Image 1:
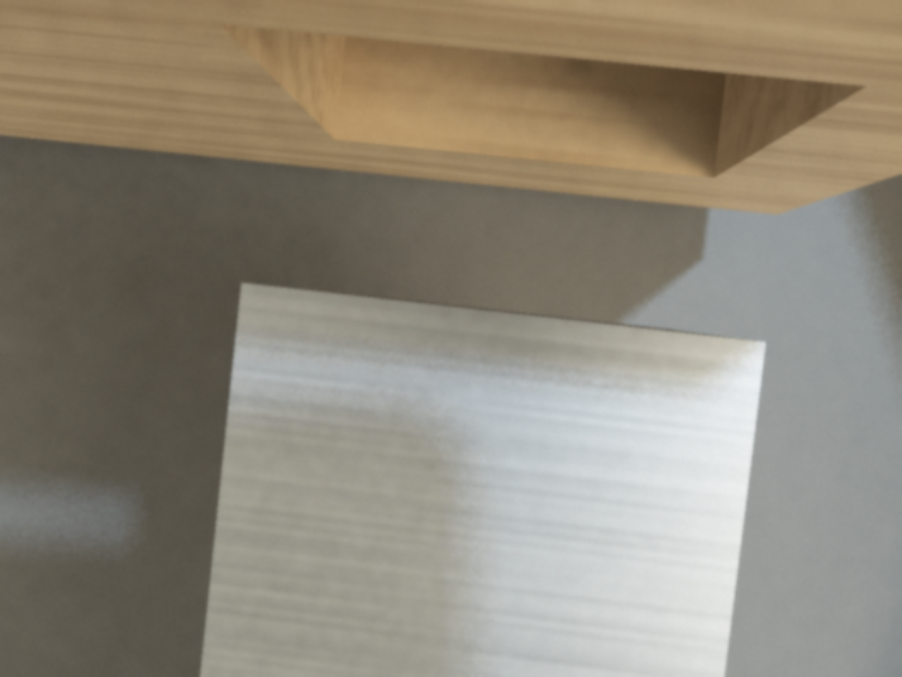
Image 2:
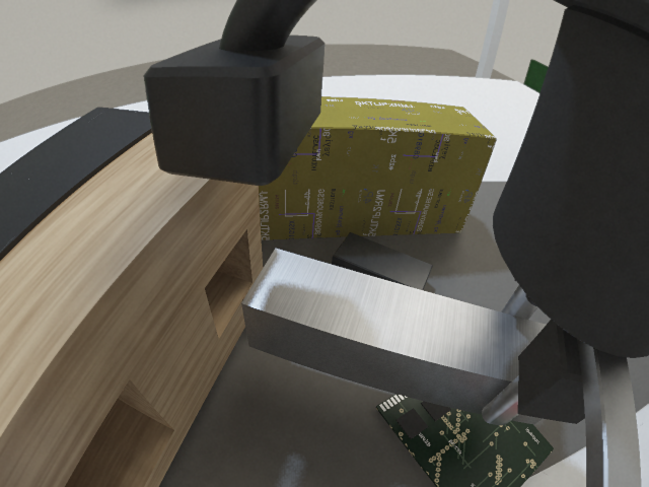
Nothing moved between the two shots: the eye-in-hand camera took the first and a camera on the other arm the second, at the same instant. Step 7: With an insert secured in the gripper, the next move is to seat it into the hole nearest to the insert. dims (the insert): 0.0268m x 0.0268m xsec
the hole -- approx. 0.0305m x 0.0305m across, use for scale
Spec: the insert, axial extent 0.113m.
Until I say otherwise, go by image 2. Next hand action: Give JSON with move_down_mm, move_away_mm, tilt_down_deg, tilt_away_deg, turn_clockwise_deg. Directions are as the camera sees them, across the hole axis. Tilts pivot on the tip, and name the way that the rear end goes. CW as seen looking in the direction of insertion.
{"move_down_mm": -1.1, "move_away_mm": -0.8, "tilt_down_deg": 0, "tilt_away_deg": 0, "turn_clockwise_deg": 0}

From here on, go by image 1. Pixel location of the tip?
(500, 310)

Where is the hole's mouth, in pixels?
(528, 120)

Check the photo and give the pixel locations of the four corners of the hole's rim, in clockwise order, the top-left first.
(219, 24), (867, 86), (714, 177), (334, 139)

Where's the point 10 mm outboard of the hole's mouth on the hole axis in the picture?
(510, 276)

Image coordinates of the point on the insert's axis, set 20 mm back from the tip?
(465, 611)

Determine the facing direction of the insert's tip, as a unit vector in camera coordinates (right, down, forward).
[0.11, -0.99, -0.03]

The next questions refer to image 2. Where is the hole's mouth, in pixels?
(232, 285)

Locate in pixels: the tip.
(261, 298)

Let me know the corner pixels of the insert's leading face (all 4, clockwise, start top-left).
(275, 248), (276, 294), (249, 346), (241, 303)

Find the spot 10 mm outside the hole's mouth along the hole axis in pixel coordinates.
(256, 293)

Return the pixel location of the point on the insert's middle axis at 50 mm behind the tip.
(395, 340)

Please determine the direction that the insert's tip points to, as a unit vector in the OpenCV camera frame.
[-0.95, -0.27, 0.18]

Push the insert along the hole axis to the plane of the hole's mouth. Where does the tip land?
(231, 288)

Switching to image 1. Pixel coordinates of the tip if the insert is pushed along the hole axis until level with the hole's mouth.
(520, 123)

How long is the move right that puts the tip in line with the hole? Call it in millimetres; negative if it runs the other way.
0
